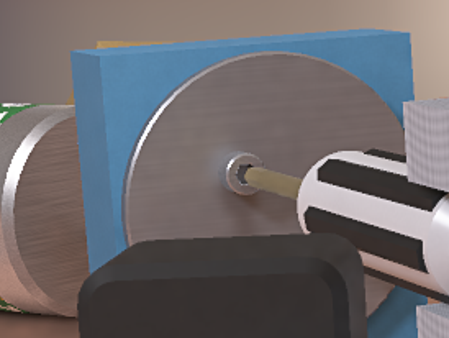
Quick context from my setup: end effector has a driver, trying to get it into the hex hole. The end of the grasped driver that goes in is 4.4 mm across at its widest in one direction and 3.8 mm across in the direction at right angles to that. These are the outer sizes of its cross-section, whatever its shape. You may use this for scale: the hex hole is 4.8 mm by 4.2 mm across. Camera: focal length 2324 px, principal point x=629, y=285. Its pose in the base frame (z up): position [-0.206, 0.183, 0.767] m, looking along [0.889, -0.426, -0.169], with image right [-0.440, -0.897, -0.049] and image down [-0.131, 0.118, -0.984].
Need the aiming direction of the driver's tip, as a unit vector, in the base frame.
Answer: [1.00, 0.00, 0.00]
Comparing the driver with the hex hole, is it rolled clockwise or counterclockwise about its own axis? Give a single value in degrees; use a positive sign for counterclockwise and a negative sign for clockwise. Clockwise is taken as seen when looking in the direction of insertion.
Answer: 0
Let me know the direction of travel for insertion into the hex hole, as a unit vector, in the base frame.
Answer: [1.00, 0.00, 0.00]
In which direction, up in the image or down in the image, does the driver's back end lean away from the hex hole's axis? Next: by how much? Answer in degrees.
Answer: 0 degrees
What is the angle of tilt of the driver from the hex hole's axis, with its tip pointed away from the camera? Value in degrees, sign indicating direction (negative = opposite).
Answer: 0
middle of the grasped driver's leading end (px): x=253, y=176
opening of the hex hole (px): x=246, y=174
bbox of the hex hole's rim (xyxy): [236, 164, 257, 184]
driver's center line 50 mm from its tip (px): x=330, y=198
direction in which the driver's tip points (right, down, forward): [-0.44, -0.13, 0.89]
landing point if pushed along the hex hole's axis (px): x=246, y=174
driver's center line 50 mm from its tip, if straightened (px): x=330, y=199
